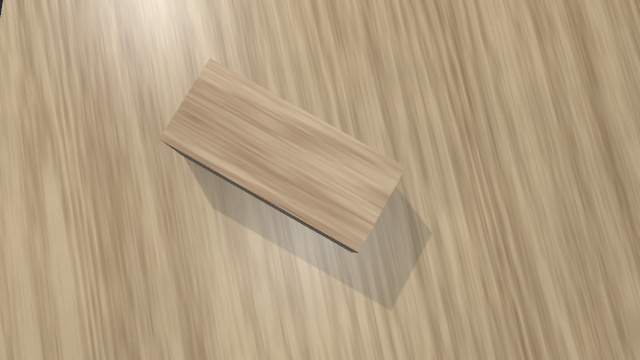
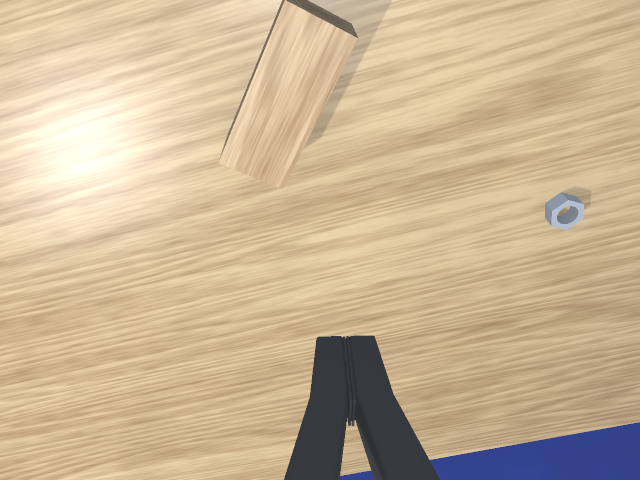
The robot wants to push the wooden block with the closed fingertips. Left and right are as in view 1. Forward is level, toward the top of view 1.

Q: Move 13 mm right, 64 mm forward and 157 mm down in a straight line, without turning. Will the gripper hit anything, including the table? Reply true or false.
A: false
